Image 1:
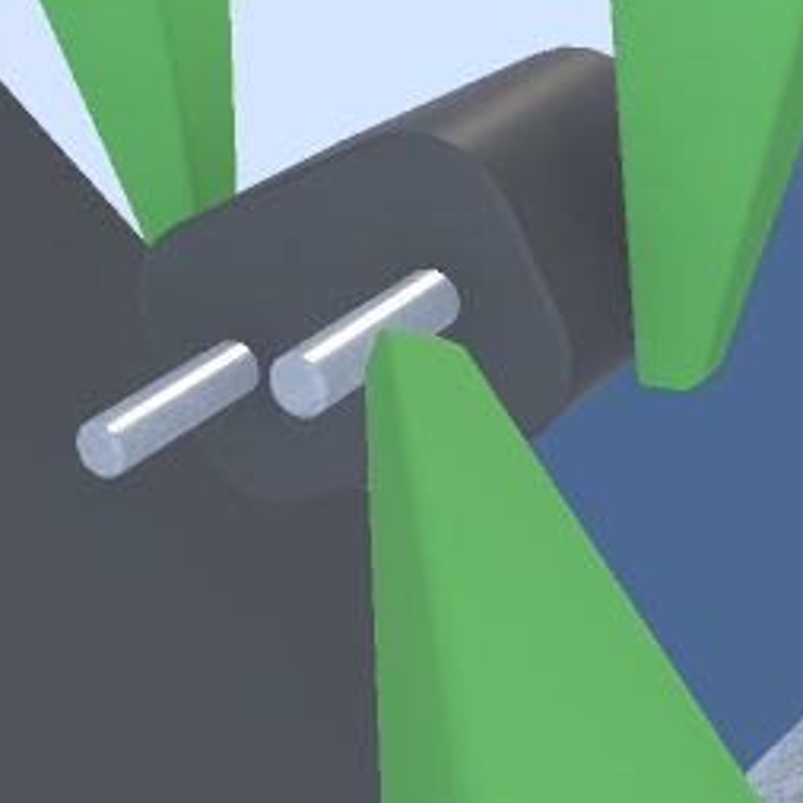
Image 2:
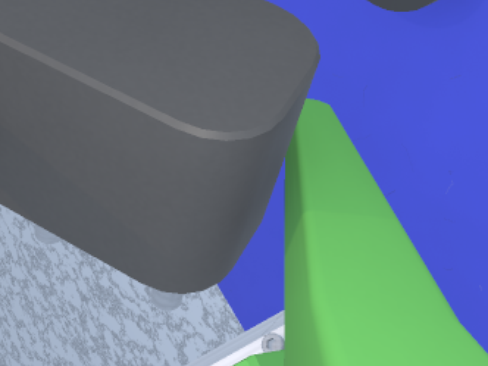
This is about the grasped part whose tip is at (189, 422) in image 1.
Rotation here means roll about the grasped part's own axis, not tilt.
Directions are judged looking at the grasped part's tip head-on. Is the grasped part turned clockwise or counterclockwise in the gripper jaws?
counterclockwise
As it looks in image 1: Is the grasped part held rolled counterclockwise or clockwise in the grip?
counterclockwise
